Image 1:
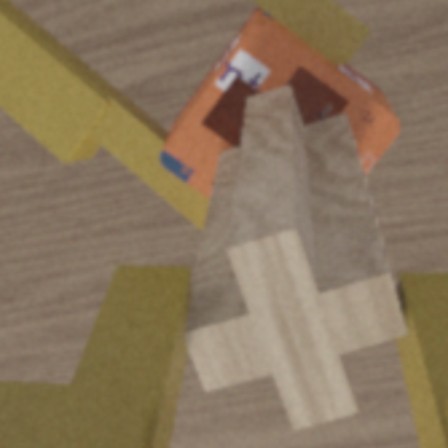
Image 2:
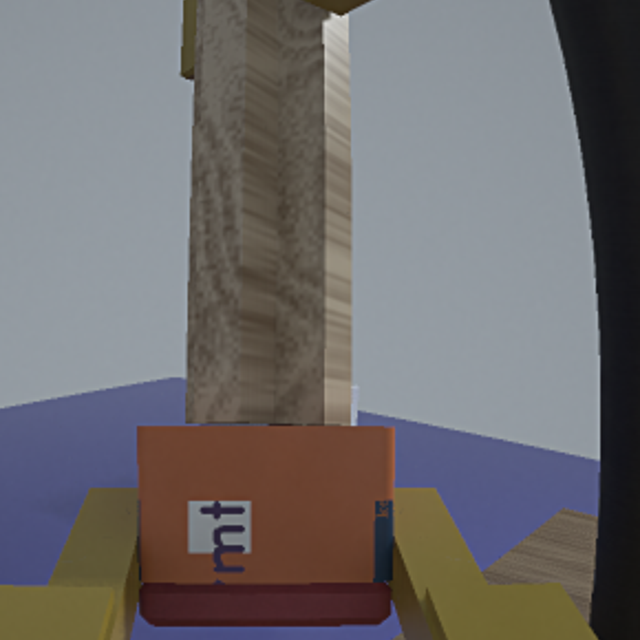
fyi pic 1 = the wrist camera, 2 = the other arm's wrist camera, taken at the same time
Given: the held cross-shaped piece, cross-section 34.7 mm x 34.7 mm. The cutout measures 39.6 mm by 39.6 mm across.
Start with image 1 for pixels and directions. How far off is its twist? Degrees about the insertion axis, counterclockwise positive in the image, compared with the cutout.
-35
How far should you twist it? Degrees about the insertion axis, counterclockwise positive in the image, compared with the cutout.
+35
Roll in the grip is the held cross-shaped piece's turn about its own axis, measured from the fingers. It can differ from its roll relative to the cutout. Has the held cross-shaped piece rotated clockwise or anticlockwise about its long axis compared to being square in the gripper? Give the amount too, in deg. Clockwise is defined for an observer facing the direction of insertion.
19 deg anticlockwise
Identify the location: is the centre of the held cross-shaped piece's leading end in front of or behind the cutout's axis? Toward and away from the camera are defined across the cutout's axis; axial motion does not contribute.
Behind
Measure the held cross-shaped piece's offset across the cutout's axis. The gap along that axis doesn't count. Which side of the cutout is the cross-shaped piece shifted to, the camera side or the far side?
The far side, 2.7 mm.
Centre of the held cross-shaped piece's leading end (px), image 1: (289, 152)
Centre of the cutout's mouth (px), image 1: (279, 142)
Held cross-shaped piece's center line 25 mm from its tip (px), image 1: (290, 182)
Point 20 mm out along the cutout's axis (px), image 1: (280, 163)
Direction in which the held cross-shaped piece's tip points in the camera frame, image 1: [0.03, -0.38, 0.92]
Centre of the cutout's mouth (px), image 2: (263, 427)
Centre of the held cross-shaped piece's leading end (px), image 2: (265, 424)
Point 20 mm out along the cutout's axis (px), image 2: (263, 331)
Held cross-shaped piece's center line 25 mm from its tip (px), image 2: (267, 307)
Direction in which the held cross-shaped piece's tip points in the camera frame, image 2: [-0.02, 1.00, 0.06]
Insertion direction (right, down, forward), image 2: [0.00, 1.00, 0.06]
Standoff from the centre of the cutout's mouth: 0.6 mm
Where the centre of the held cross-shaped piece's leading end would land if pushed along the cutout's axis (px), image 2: (265, 427)
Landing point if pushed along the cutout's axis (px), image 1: (289, 152)
